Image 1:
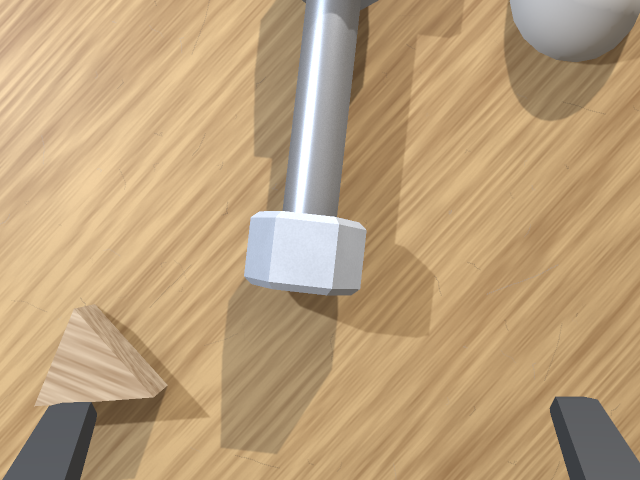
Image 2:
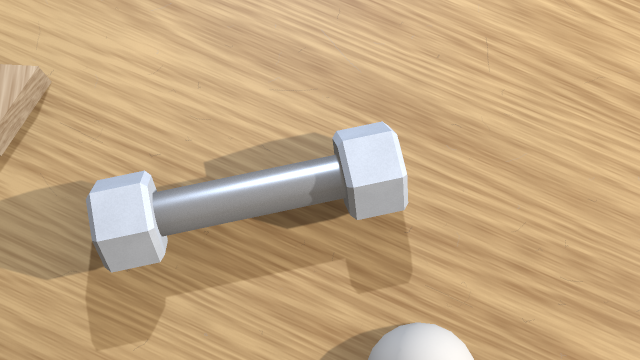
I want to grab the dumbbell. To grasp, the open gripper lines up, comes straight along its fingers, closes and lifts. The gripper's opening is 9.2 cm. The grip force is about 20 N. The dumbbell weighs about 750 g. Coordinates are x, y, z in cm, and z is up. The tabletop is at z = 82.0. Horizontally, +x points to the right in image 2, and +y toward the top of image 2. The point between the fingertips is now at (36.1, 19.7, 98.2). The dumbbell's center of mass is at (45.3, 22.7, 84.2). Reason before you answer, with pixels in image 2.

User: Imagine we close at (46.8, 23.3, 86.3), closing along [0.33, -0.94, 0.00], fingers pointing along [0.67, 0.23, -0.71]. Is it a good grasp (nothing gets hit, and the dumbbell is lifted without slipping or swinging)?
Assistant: Open fingertips: (249, 94) and (306, 258)
Their height above the table: 4.3 cm
Way in: clear.
Between the pads: nothing. They close 1.0 cm short of it.
Answer: No.
